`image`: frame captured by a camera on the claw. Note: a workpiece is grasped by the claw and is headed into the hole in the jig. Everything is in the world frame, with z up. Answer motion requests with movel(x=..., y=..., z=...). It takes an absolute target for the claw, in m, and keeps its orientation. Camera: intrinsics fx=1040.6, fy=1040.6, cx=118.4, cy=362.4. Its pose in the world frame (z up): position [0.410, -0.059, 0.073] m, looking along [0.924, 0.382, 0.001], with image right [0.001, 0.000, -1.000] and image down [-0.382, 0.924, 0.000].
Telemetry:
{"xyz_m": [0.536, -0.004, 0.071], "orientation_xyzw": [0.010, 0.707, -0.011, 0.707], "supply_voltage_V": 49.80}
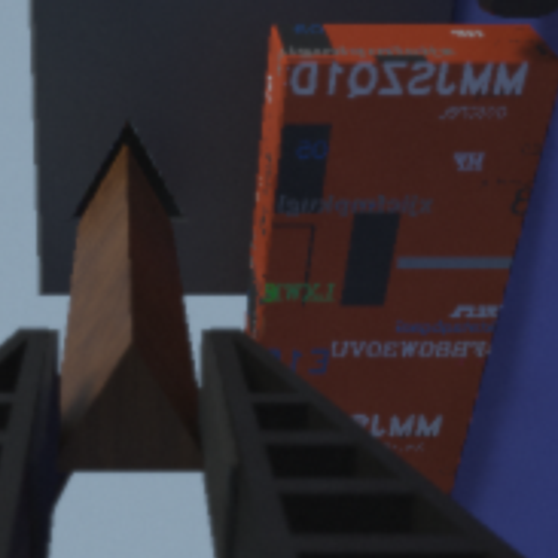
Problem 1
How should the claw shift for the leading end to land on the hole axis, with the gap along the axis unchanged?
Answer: movel(x=0.536, y=-0.005, z=0.070)
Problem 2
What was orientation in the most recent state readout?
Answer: [0.010, 0.707, -0.011, 0.707]
